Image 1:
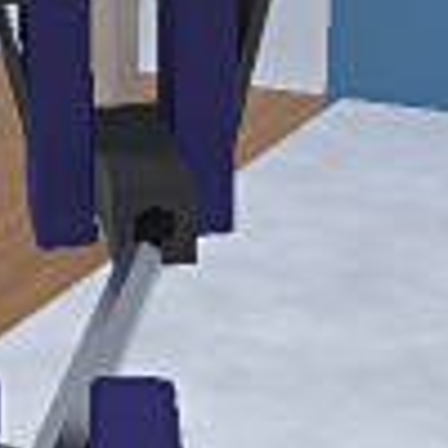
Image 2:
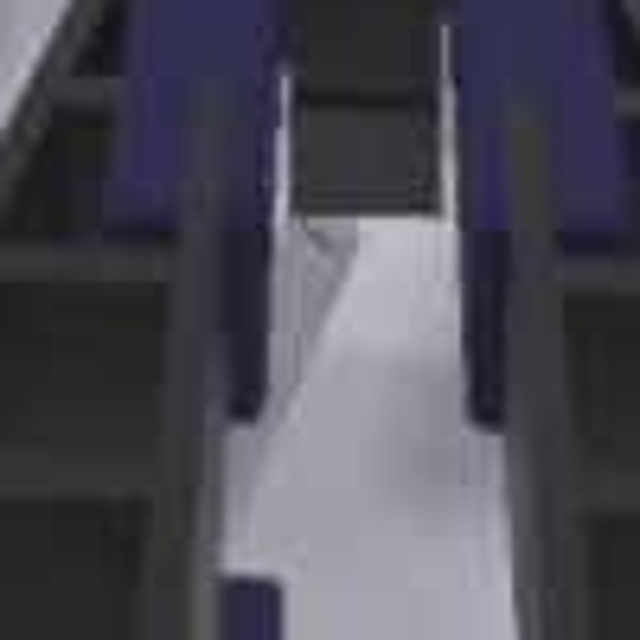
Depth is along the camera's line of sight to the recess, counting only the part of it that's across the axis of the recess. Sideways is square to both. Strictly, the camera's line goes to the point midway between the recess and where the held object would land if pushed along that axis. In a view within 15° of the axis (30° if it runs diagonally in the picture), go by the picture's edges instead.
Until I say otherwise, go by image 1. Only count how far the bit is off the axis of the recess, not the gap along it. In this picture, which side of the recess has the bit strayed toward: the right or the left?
It has strayed toward the left.
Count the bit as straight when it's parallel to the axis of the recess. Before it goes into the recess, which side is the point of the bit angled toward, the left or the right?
It's angled toward the right.
